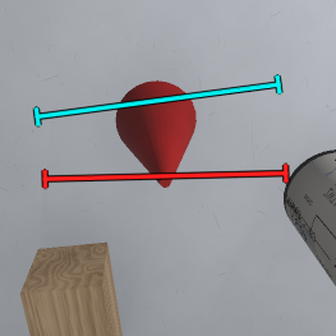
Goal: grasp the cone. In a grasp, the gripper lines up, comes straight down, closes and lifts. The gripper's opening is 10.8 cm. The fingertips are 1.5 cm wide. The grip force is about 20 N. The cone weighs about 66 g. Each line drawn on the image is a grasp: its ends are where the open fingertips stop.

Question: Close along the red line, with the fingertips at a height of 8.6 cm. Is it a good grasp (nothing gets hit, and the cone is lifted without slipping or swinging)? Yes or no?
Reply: Yes
